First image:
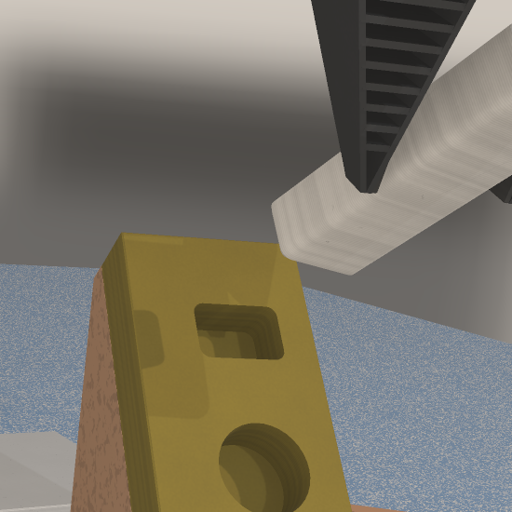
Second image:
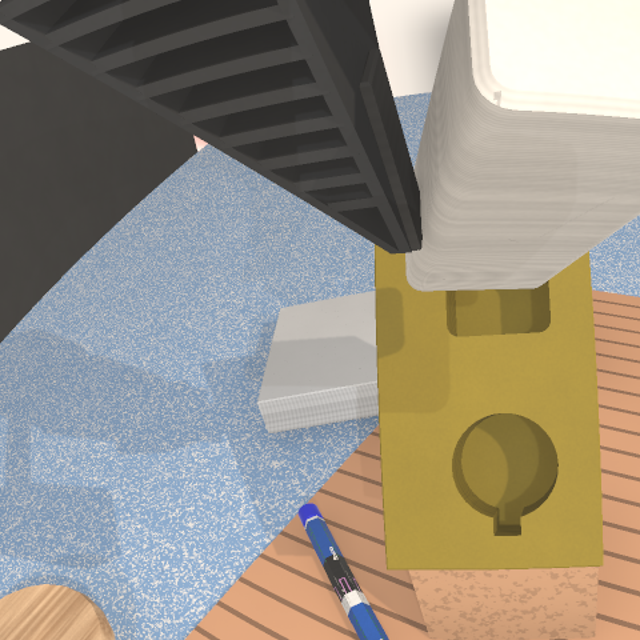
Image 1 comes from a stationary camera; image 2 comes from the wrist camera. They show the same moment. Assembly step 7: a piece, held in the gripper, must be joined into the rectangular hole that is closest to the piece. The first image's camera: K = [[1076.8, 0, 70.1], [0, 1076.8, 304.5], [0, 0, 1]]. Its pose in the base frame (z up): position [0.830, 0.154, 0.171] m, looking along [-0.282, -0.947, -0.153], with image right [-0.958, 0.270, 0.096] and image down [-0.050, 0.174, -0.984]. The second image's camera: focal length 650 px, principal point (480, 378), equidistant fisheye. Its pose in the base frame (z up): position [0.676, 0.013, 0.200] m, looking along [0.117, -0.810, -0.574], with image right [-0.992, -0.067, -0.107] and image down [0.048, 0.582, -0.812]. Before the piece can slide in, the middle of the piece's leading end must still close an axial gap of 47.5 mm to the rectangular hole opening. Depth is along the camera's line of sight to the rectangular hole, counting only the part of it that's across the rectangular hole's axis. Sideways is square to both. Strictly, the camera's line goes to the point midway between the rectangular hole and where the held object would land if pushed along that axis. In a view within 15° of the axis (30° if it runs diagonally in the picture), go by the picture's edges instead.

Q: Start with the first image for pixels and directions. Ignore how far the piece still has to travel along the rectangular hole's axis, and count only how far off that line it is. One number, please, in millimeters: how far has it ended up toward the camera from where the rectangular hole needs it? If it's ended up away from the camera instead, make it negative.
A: -2.0 mm

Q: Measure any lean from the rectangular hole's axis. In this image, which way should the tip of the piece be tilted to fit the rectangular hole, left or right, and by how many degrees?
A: Right, 12 degrees

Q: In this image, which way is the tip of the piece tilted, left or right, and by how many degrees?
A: Left, 12 degrees

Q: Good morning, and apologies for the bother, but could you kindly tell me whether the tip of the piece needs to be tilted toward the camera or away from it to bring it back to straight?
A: Away

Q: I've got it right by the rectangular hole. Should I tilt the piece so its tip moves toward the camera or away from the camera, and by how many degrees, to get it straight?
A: Tip away from the camera, 12°

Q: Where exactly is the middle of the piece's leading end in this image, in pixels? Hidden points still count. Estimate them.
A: (310, 240)

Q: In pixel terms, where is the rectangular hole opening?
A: (239, 331)

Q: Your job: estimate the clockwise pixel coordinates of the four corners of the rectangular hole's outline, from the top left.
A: (192, 302), (275, 307), (286, 360), (201, 356)

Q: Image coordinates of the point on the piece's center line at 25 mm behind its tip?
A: (381, 192)

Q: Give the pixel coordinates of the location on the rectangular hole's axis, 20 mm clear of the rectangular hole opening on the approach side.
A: (267, 299)

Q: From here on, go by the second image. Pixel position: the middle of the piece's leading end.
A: (474, 246)

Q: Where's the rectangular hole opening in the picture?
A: (497, 300)

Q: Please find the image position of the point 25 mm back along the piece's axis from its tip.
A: (502, 205)

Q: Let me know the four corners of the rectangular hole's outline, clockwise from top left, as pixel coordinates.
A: (444, 270), (547, 264), (551, 331), (447, 337)

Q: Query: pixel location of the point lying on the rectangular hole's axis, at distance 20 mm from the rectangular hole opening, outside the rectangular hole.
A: (489, 286)

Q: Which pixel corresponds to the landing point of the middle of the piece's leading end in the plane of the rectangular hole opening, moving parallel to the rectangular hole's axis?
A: (497, 290)

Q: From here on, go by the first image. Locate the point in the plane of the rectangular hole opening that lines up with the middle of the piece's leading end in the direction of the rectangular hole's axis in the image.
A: (238, 323)

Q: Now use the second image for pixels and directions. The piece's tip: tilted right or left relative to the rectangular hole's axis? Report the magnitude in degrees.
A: Left, 17 degrees

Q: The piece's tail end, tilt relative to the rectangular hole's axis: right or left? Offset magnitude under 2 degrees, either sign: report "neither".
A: Right
